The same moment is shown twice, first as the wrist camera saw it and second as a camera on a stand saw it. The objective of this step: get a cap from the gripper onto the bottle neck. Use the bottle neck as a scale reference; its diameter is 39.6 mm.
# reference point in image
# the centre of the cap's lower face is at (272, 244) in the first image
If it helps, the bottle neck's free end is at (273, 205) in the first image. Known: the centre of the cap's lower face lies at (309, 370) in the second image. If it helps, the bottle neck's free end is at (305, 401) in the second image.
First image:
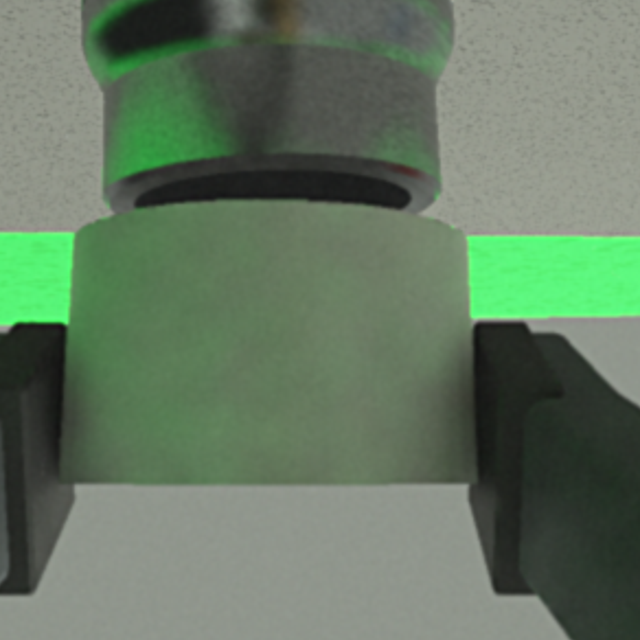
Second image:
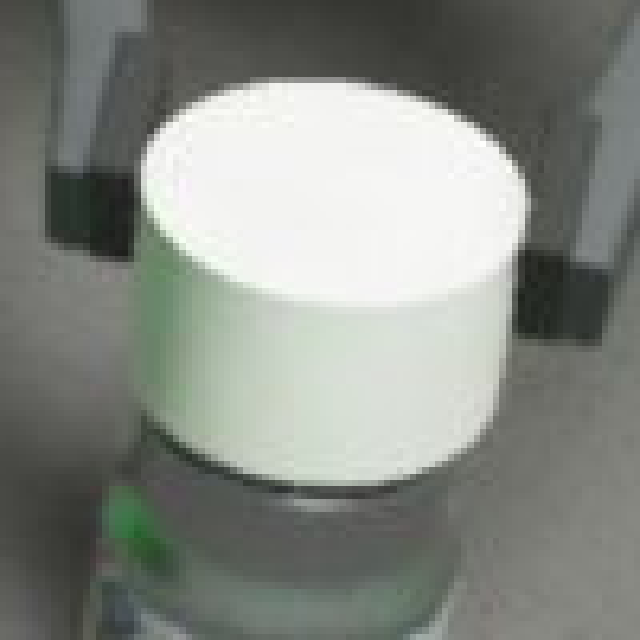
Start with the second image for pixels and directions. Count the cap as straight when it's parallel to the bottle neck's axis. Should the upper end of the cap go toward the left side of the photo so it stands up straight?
No
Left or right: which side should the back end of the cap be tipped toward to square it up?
Right
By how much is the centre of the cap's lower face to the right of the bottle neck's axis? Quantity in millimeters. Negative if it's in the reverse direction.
0
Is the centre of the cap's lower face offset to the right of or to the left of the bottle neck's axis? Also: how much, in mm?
0 mm
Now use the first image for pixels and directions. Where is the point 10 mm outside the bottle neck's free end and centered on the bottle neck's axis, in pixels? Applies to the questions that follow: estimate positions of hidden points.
(275, 289)
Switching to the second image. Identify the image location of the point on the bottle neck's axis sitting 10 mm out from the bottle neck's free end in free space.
(317, 336)
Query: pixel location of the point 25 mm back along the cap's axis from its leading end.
(333, 201)
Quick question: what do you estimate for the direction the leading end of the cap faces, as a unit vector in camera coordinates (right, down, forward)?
[-0.04, 0.76, 0.64]
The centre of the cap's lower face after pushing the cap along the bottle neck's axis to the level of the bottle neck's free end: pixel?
(303, 401)
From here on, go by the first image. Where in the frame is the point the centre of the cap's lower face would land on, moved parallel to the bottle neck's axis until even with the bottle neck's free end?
(271, 205)
